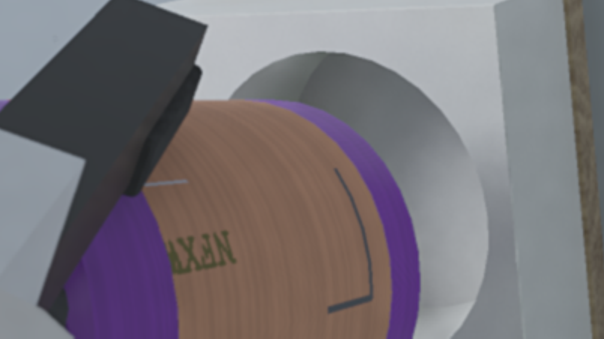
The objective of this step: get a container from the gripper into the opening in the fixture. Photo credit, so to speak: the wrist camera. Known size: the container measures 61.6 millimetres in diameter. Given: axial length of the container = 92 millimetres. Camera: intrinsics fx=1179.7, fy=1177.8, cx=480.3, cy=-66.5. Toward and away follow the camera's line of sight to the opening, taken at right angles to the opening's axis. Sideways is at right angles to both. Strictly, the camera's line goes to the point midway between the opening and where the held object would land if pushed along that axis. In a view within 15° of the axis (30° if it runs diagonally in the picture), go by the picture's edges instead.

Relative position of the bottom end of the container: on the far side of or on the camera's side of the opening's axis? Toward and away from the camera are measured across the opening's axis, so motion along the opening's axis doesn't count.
Camera's side

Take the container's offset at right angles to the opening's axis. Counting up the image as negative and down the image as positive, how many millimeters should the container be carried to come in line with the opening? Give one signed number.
-3.3 mm

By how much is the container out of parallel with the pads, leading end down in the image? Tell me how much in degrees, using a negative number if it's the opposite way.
10.0

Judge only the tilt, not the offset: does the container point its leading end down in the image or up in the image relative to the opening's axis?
Down

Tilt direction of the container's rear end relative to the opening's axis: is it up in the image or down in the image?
Up
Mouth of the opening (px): (336, 213)
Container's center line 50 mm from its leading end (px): (74, 315)
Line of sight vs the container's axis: 35.7 degrees
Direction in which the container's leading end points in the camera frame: [0.43, 0.13, 0.89]
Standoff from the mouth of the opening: 3.09 cm
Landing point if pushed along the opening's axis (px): (359, 218)
